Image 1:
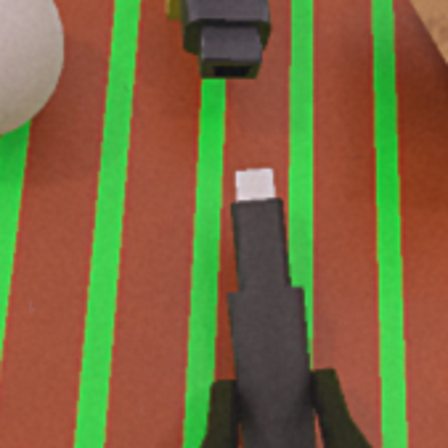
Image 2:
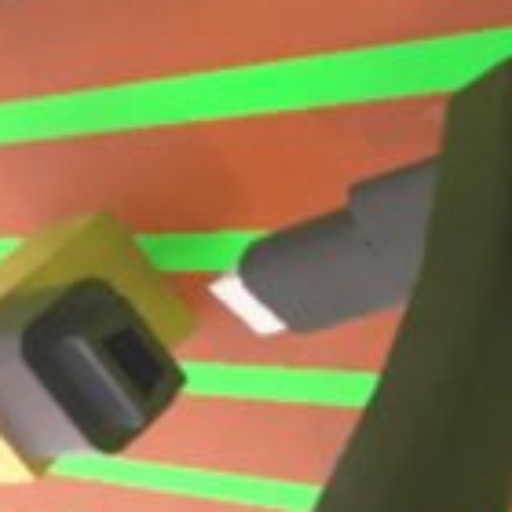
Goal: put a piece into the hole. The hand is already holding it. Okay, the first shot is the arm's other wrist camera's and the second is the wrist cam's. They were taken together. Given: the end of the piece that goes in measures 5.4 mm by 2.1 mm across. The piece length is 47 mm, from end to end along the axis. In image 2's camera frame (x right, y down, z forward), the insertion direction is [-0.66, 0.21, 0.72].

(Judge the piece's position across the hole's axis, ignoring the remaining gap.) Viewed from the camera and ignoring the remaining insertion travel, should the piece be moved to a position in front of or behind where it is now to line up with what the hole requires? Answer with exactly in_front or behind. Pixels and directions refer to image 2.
in_front

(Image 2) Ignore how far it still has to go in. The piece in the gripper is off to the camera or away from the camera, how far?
Away from the camera, 0.9 mm.

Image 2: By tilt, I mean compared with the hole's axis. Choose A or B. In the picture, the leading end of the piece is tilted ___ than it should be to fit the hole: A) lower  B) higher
A

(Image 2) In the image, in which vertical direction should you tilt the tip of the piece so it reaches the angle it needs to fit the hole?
Up

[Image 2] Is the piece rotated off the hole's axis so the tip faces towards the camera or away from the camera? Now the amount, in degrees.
7° towards

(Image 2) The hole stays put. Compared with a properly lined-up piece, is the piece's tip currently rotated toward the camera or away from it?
The tip is rotated 7° toward the camera.

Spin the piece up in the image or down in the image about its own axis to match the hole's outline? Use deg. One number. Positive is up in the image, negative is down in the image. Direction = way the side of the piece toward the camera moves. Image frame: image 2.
12
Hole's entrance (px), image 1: (231, 71)
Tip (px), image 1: (253, 171)
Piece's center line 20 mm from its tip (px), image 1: (266, 305)
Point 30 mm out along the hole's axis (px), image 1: (253, 259)
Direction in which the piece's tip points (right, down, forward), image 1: [-0.10, -0.99, 0.13]
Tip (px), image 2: (241, 299)
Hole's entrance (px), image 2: (135, 359)
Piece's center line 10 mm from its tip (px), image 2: (330, 270)
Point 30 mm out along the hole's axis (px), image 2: (351, 325)
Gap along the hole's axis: 15.5 mm
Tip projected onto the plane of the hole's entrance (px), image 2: (140, 319)
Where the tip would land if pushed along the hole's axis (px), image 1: (242, 79)
